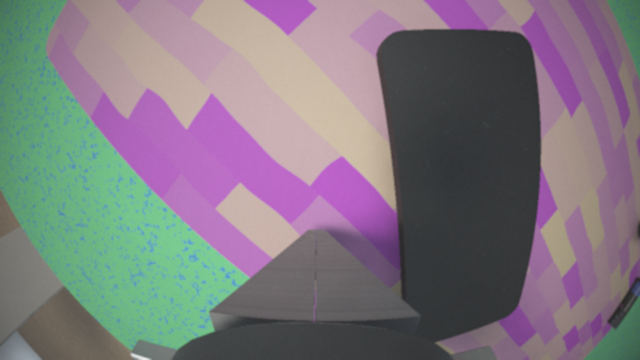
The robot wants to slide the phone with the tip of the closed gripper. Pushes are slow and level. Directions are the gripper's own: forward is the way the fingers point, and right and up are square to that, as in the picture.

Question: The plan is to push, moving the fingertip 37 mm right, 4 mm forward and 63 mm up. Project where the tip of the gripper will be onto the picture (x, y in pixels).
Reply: [415, 97]

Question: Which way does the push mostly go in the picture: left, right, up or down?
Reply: up

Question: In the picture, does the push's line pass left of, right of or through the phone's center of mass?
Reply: Left of it

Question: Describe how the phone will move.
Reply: It slides, and turns clockwise by about 10° (seen from above).
